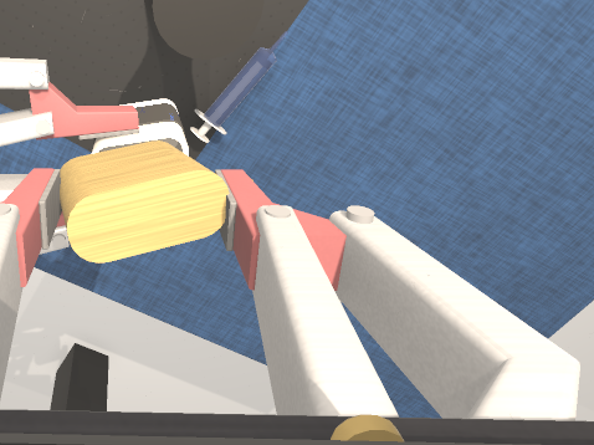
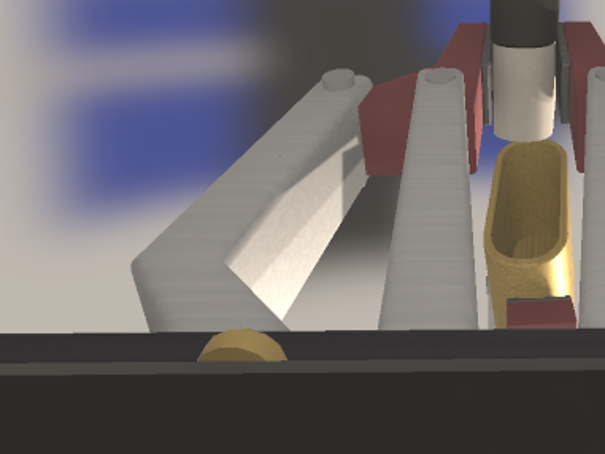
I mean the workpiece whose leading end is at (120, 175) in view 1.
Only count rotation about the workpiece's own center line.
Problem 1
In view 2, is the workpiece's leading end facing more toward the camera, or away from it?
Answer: toward

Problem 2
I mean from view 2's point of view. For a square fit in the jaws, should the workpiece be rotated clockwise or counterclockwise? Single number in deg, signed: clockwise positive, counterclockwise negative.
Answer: -9
